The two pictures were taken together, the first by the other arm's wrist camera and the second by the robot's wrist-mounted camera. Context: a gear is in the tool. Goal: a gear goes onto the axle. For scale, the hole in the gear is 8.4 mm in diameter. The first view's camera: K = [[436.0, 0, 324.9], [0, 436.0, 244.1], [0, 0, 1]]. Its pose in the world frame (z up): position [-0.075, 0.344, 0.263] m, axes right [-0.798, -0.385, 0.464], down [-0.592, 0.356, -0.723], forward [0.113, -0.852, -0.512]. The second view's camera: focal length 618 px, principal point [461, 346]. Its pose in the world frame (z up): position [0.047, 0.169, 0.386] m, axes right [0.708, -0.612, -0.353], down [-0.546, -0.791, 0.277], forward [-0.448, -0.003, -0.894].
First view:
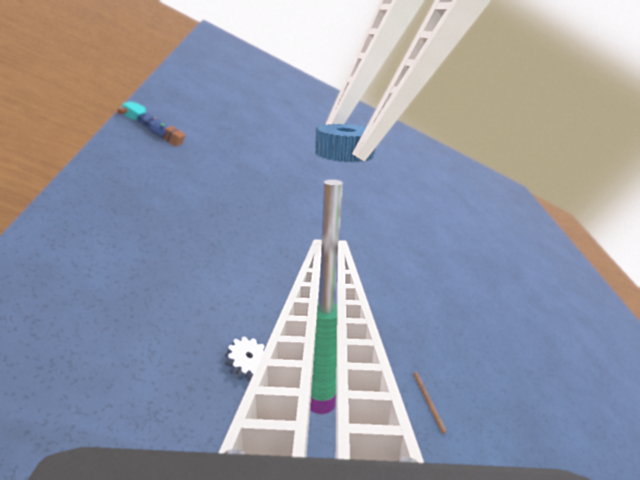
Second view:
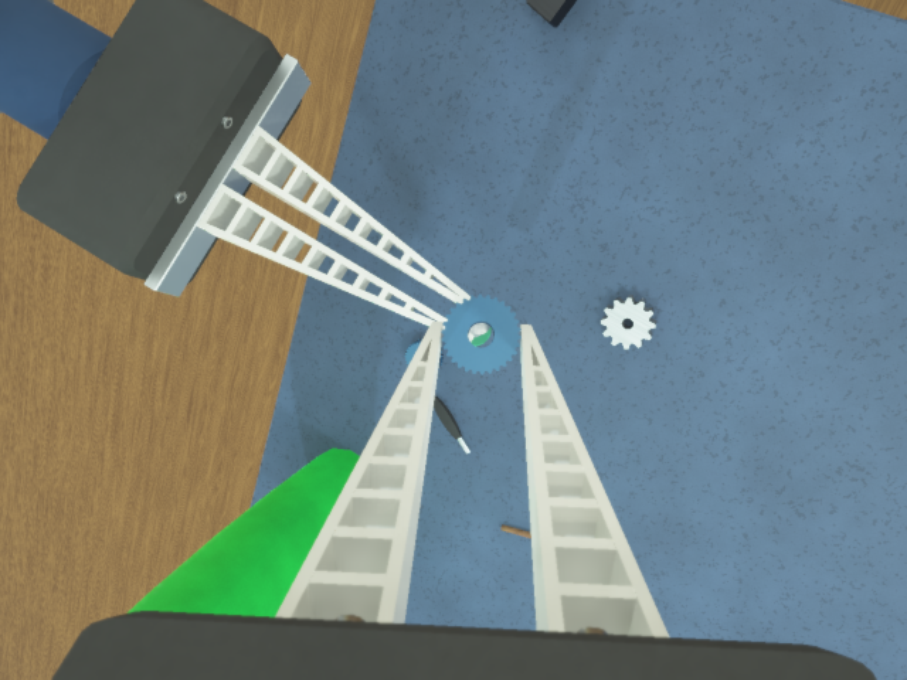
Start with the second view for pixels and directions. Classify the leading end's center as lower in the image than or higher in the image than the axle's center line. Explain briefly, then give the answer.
Leading end at [481, 335], axle at [479, 322]
Gap along the axis ≈ 11.9 mm
Pushed straight on, it lands at [479, 336]
Its miss has a component of 13.5 px down in the image
Scale that way ≈ 2.84 px/mm
Offset = 13.5 / 2.84 = 4.8 mm
=> lower
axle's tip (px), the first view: [333, 182]
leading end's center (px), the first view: [344, 154]
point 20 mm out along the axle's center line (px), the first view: [335, 135]
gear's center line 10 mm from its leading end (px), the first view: [346, 130]
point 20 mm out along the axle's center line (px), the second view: [482, 320]
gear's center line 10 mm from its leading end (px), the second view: [481, 334]
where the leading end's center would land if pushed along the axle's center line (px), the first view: [342, 181]
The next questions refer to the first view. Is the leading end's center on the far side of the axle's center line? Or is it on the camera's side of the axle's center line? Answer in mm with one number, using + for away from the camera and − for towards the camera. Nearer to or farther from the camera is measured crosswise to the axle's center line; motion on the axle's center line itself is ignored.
2.5
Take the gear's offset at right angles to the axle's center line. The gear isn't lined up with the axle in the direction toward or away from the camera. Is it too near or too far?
Too far
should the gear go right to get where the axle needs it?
no
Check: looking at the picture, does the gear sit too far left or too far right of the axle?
Too far right
